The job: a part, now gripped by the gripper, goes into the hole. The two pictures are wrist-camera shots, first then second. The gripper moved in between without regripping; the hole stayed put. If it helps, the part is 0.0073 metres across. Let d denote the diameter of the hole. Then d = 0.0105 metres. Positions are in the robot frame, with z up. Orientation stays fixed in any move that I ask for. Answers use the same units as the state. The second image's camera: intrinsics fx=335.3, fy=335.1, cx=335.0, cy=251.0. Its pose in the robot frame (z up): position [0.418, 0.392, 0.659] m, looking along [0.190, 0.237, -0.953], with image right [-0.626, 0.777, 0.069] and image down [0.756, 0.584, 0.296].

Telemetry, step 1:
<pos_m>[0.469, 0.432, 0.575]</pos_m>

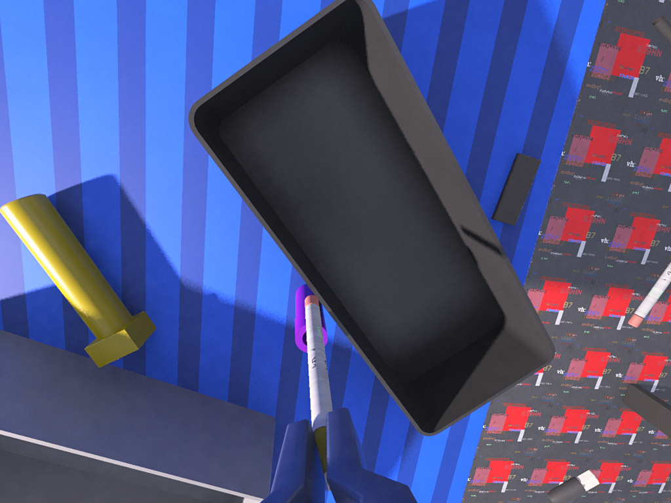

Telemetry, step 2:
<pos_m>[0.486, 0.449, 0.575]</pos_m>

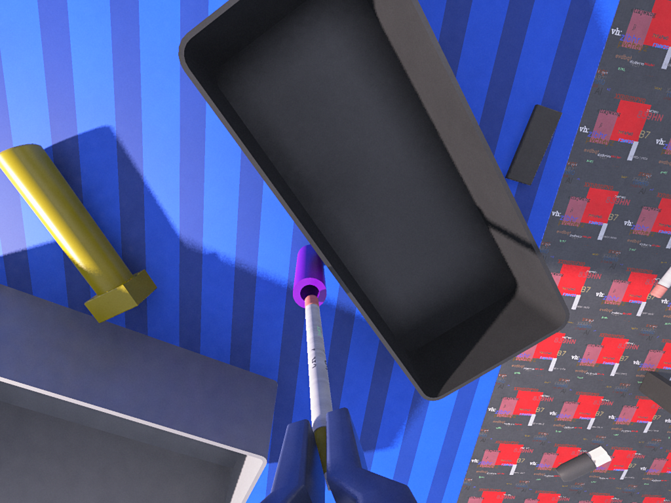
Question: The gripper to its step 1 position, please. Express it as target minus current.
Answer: [-0.017, -0.017, 0.000]

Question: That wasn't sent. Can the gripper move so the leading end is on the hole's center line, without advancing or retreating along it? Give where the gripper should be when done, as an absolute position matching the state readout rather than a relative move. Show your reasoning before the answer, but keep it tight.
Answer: Now at [0.486, 0.449, 0.575]
Move by [-0.002, -0.003, 0.000]
x: 0.486 - 0.002 = 0.484
y: 0.449 - 0.003 = 0.446
z: 0.575 + 0.000 = 0.575
So: [0.484, 0.446, 0.575]
